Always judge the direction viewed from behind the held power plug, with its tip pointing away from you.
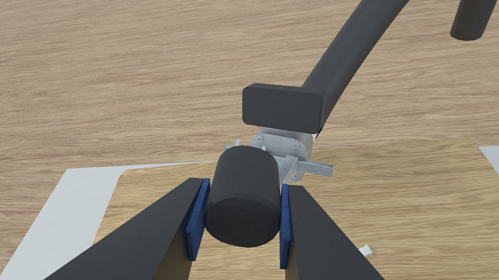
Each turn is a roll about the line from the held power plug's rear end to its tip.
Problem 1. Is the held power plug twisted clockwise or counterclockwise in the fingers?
clockwise
